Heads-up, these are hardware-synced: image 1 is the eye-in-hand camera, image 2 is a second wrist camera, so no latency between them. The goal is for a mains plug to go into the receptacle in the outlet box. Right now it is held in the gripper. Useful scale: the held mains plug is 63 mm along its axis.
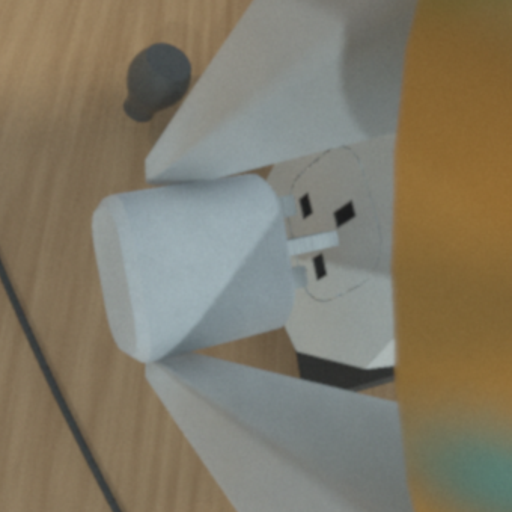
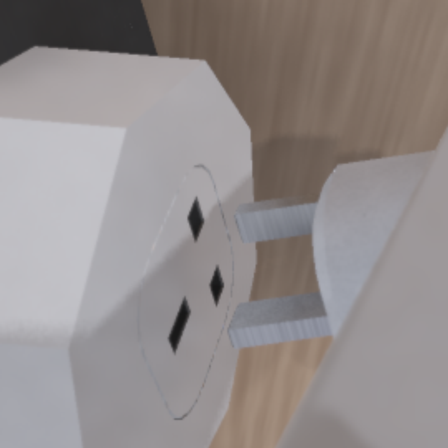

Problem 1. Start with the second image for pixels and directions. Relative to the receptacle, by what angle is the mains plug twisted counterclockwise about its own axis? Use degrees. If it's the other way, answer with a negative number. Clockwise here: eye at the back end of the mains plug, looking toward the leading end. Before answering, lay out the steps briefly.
Across its leading end, its midline runs from (222, 235) to (263, 362)
Matched to the receptacle, that would run from (216, 254) to (267, 342)
So it's rolled about 20° clockwise
Final answer: -20

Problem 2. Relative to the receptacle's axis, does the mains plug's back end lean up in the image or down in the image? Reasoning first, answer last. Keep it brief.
Leading end at (243, 301)
20 mm back along its center line: (350, 286)
If it were straight, that would be at (351, 311)
The difference has a component of 24.9 px up in the image
At about 5.55 px/mm, that's 24.9 / 5.55 = 4.5 mm
Its back end leans asin(4.5 / 20) = 13° that way, so its leading end points down in the image
Final answer: up

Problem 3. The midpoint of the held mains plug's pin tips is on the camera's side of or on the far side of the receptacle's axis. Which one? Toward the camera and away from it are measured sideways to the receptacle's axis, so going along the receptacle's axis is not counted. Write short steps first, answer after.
The second image: leading end at (243, 301), receptacle at (192, 292)
The first image: leading end at (316, 239), receptacle at (329, 224)
Let g be the gap along the axis, d the offset away from the second image's camera, and s the offset downward in the second image
s ≈ 0.8 mm
In the second image it looks 9.2 mm out along the axis: 0.94 g + 0.33 d = 9.2
In the first image it looks 4.8 mm across the axis (down is positive): -0.49 d - 0.87 s = 4.8
Solving: g = 13.7 mm, d = -11.2 mm
Final answer: camera's side

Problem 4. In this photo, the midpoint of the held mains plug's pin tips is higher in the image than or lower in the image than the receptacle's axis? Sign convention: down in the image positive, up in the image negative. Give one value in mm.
0.8

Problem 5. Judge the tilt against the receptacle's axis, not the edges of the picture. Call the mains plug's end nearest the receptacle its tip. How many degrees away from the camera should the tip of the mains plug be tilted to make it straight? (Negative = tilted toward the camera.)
-3°

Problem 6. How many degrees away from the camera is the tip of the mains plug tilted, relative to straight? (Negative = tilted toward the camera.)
3°
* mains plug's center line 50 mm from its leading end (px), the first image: (158, 271)
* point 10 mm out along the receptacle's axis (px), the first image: (306, 222)
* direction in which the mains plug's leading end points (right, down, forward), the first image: [0.94, -0.18, 0.28]
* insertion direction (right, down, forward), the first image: [0.93, 0.03, 0.37]
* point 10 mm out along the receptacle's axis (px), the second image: (242, 297)
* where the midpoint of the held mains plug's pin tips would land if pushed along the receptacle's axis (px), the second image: (170, 294)
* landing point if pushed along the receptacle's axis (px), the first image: (349, 241)

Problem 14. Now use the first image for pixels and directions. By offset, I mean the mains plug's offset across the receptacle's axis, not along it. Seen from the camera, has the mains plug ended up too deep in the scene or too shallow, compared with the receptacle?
Too shallow

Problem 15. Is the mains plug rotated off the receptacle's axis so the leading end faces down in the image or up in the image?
up

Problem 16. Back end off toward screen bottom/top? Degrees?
Toward screen bottom, 13°
